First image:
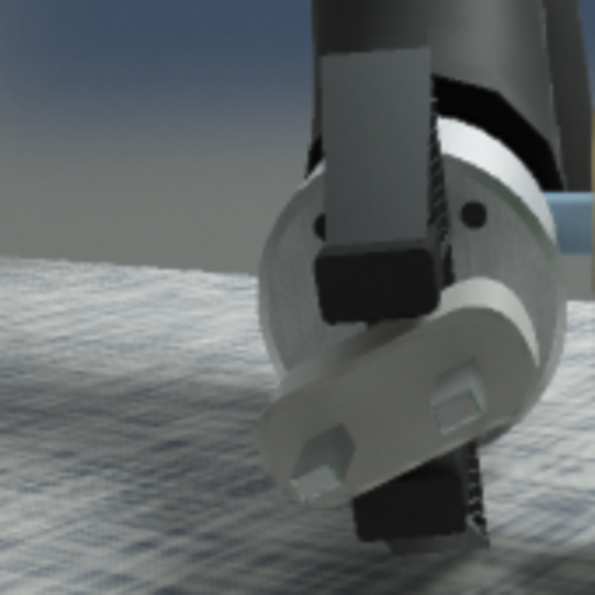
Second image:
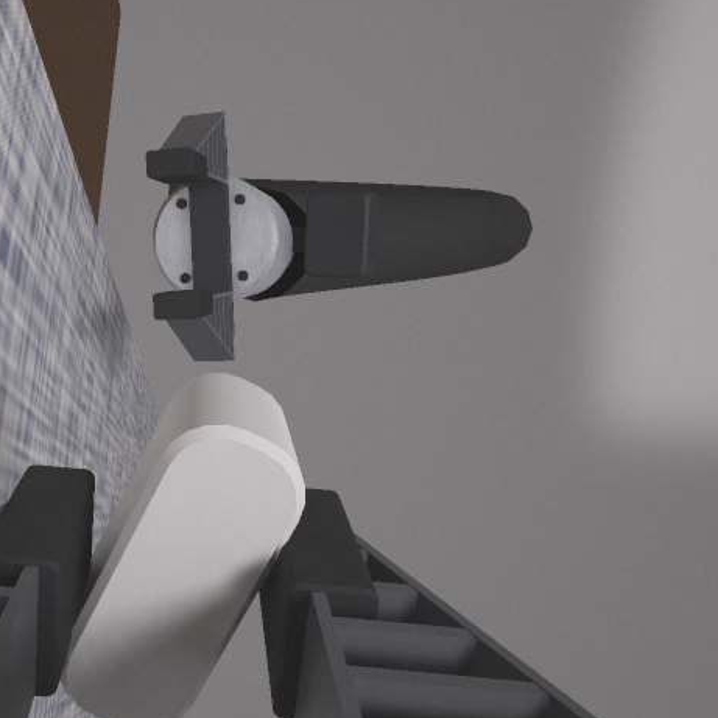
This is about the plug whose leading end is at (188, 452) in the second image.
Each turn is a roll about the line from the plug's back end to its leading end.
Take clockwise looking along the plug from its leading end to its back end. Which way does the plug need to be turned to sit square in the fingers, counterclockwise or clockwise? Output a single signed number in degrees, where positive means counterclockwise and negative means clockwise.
-21
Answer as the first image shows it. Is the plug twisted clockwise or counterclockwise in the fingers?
Counterclockwise
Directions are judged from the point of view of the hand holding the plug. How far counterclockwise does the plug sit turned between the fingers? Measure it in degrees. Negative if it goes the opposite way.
-21
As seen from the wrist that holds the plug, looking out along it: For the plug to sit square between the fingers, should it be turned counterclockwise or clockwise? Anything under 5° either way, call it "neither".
Counterclockwise
